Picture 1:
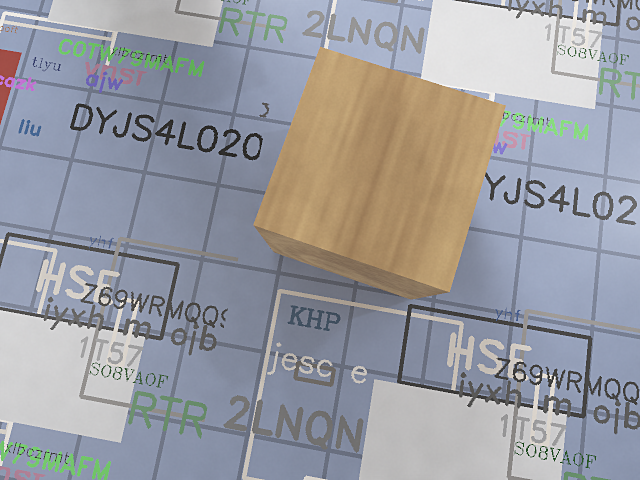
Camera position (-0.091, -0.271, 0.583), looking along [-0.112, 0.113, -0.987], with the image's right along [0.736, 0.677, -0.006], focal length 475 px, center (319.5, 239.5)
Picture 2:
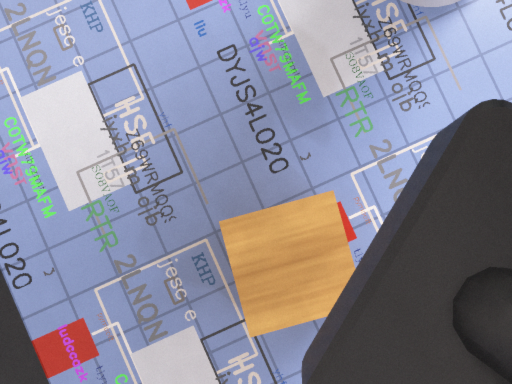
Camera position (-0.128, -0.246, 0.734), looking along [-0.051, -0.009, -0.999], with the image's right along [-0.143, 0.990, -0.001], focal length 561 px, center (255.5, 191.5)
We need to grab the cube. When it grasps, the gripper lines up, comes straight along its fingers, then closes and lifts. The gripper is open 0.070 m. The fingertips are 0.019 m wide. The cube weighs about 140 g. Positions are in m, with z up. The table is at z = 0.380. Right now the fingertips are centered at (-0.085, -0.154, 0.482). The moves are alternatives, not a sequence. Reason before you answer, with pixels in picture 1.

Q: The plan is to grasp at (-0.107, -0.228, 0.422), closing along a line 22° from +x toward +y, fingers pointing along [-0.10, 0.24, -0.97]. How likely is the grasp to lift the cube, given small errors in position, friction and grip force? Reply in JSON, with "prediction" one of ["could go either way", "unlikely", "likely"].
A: Open fingertips: (279, 157) and (469, 226)
Their height above the table: 0.042 m
Way in: clear.
The fingers overlap it by 0.023 m from their tips.
Width at the pads: 0.062 m
Once gripped, the pads press on it head-on.
Weight: about 140 g
Center of mass: (371, 190)
The pads can hold that.
Answer: {"prediction": "likely"}

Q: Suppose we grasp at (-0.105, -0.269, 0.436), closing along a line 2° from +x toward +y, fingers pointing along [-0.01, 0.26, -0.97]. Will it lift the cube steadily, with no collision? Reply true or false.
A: Open fingertips: (213, 206) and (383, 354)
Their height above the table: 0.056 m
Way in: clear.
The fingers overlap it by 0.005 m from their tips.
They meet a corner or a slope.
That's too steep for friction to hold.
Answer: false
